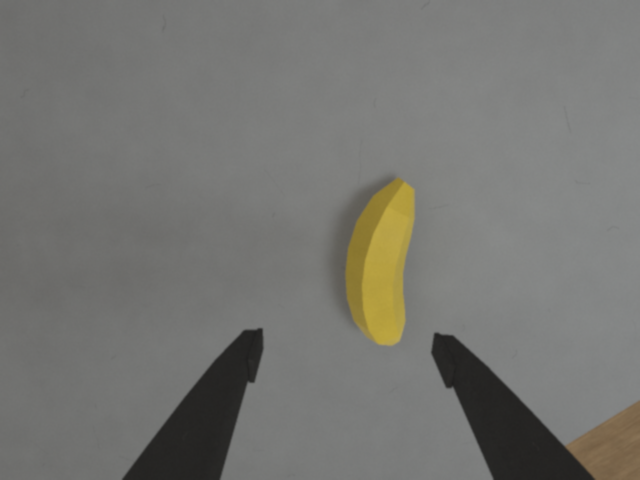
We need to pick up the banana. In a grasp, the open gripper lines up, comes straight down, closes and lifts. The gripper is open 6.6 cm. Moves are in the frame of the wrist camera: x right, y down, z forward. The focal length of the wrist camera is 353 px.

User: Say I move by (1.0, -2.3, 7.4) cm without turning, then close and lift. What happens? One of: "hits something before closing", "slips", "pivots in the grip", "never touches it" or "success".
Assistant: success

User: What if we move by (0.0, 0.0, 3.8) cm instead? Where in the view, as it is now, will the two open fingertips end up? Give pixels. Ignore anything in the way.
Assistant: (275, 316) and (407, 320)
